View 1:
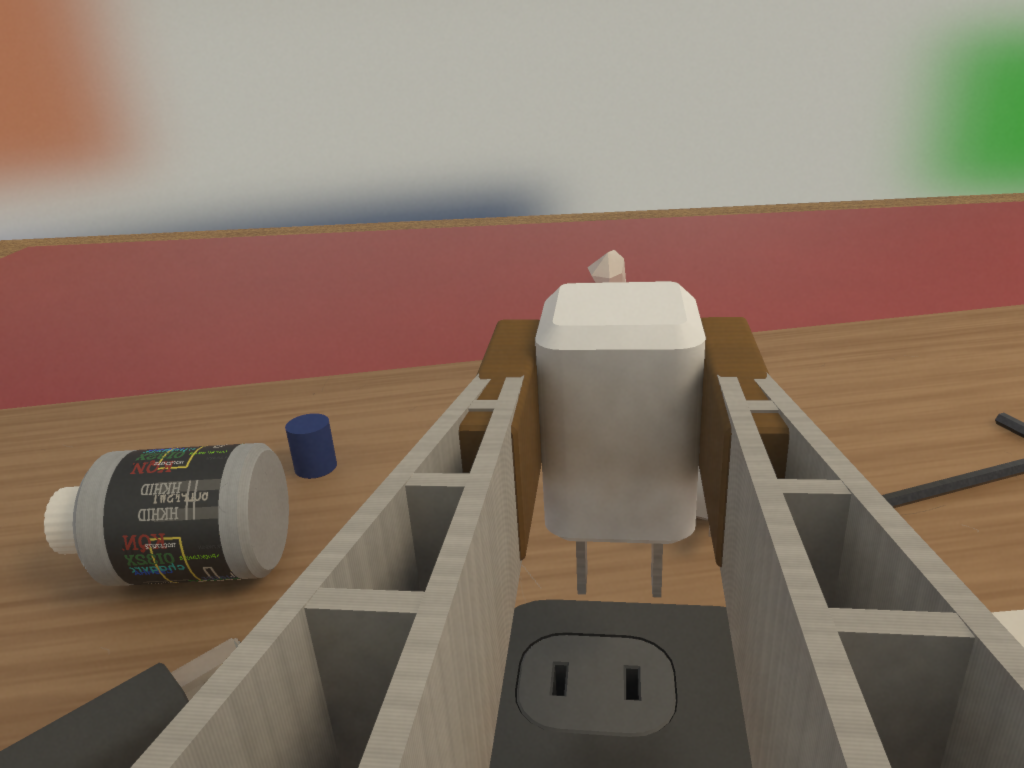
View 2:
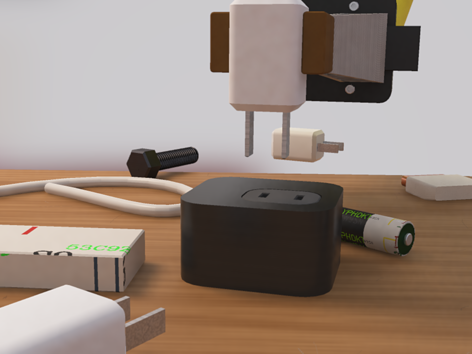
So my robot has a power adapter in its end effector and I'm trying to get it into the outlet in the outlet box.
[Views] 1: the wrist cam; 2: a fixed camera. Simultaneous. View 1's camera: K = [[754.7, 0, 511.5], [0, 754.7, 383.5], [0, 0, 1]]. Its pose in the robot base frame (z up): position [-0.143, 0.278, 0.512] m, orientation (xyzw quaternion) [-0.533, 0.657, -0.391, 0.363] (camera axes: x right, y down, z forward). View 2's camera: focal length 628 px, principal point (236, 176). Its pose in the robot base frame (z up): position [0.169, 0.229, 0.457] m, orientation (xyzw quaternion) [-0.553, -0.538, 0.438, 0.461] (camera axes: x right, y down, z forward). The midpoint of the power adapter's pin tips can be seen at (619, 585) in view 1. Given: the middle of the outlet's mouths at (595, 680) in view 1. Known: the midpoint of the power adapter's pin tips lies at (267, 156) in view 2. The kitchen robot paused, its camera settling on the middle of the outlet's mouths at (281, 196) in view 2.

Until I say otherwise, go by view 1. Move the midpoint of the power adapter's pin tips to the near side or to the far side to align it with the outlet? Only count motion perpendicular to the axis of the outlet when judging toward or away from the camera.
near side

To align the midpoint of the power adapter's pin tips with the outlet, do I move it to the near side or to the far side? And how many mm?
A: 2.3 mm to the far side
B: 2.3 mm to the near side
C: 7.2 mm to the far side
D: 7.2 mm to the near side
D
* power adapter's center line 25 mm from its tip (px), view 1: (619, 462)
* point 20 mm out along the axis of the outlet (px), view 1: (593, 591)
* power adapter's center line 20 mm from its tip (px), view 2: (268, 98)
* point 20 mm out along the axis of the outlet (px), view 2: (283, 140)
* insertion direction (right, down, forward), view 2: [-0.01, 0.98, 0.19]
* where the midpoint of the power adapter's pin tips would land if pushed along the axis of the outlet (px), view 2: (266, 199)
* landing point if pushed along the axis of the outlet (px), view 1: (619, 650)
